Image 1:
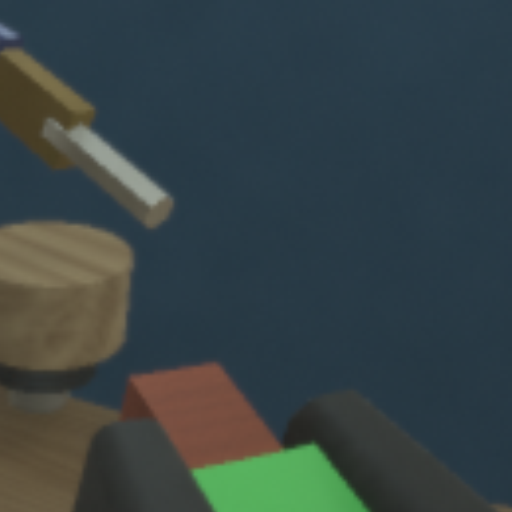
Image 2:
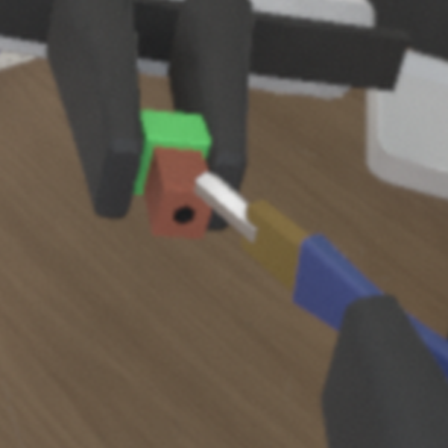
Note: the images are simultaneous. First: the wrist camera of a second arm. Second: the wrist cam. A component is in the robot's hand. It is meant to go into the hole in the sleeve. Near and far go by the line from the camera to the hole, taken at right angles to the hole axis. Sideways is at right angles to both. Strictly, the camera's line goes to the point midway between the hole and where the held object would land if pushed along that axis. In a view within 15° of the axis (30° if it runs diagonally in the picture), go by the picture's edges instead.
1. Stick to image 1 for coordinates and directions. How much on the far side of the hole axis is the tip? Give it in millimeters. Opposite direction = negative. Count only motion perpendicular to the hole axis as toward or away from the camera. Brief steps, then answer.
Image 1: tip at [159, 212], hole at [163, 411]
Image 2: tip at [204, 184], hole at [184, 215]
Let g be the gap along the axis, d the offset away from image 1's camera, and s the offset to the right in image 1
s ≈ 10.2 mm
In image 1 it looks 15.2 mm out along the axis: 0.74 g - 0.67 d + 0.04 s = 15.2
In image 2 it looks 4.0 mm across the axis (right is positive): -0.91 d - 0.42 s = 4.0
Solving: g = 11.7 mm, d = -9.1 mm
Final answer: -9.1
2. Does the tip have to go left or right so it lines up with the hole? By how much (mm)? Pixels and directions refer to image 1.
left, 10.2 mm
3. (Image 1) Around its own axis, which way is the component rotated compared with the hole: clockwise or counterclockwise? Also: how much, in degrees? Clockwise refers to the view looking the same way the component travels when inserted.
Unclear from this view: somewhere between 2° counterclockwise and 33° counterclockwise. A closer look or another angle would help.
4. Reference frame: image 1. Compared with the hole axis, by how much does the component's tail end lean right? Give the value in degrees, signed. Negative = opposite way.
-8
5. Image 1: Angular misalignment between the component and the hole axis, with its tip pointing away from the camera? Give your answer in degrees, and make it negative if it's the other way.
18
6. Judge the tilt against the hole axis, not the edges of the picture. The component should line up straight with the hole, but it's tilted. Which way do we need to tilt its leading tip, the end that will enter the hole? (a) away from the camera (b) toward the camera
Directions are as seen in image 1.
b
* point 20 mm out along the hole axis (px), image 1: [82, 291]
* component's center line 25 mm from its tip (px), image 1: [3, 79]
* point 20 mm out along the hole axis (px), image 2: [205, 294]
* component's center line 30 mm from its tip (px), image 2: [330, 287]
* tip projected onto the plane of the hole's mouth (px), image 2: [191, 142]
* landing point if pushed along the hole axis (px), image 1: [216, 278]
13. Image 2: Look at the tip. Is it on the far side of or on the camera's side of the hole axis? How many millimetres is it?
camera's side, 13.0 mm
